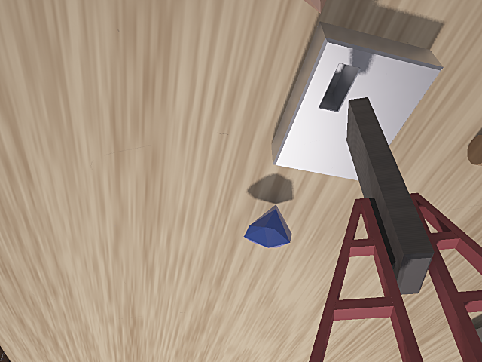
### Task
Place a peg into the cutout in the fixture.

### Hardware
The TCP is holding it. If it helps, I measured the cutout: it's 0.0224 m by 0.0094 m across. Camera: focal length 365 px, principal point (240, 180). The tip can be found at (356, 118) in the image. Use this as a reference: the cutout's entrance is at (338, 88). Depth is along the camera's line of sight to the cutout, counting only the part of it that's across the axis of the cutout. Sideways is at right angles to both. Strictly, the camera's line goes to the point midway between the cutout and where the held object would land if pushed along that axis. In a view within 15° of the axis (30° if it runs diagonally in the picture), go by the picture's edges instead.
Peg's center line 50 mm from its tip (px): (390, 215)
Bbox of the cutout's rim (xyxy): [319, 63, 360, 111]
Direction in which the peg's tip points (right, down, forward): [0.01, -0.71, 0.70]
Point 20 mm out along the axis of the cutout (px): (347, 115)
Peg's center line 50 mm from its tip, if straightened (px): (390, 215)
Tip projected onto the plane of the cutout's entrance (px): (345, 89)
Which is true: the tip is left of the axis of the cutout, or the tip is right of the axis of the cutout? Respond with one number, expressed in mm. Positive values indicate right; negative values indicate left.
3
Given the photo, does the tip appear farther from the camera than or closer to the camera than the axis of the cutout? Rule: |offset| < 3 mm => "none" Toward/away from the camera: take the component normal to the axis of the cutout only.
none
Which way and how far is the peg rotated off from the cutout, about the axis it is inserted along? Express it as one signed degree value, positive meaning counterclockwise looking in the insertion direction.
+23°
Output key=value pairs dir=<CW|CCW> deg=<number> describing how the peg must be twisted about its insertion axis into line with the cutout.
dir=CW deg=23
